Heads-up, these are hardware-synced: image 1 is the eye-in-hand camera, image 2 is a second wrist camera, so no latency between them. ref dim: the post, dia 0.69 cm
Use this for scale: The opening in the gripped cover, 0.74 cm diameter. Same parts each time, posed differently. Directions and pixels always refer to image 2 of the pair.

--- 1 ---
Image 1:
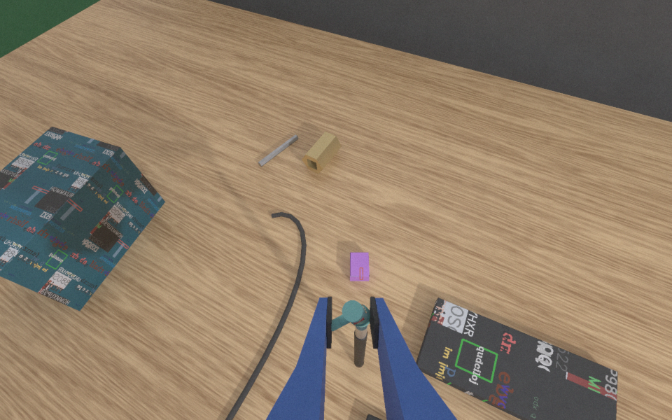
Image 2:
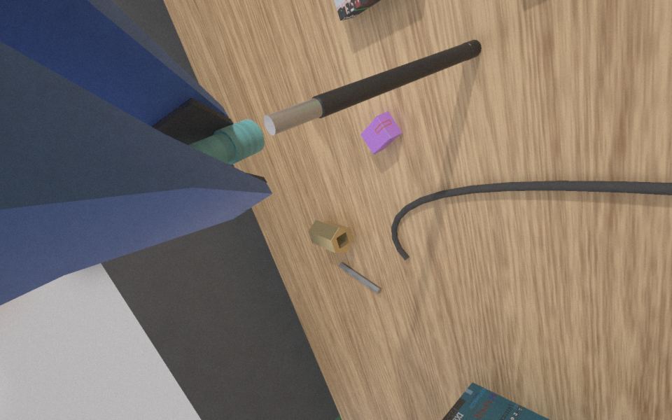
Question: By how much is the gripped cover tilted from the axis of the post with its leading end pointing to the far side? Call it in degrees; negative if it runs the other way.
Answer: 14

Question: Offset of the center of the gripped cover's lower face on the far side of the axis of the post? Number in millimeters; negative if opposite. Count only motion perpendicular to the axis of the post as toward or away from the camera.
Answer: 2.4

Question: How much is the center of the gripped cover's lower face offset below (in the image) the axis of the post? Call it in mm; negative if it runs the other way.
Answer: 1.1

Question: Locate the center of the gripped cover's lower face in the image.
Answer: (253,135)

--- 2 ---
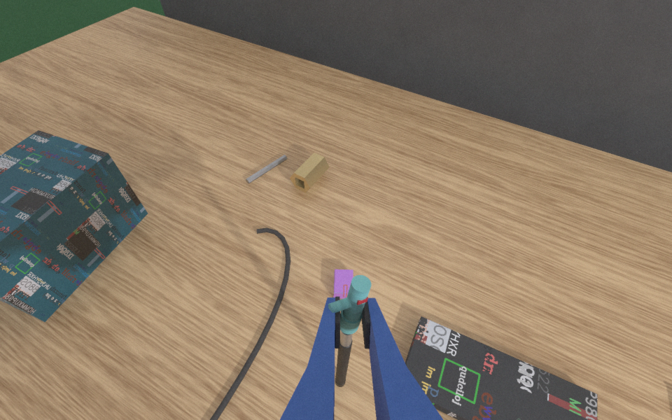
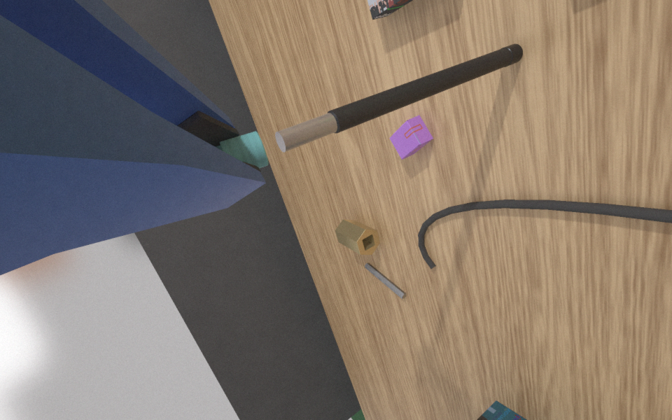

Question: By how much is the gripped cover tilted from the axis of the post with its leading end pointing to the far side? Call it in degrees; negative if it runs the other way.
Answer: -10

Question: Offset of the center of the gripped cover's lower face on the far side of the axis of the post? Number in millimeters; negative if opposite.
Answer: 0.1

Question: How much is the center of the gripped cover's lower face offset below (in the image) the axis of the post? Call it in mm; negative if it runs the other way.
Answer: -0.2

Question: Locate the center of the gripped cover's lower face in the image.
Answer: (262,148)
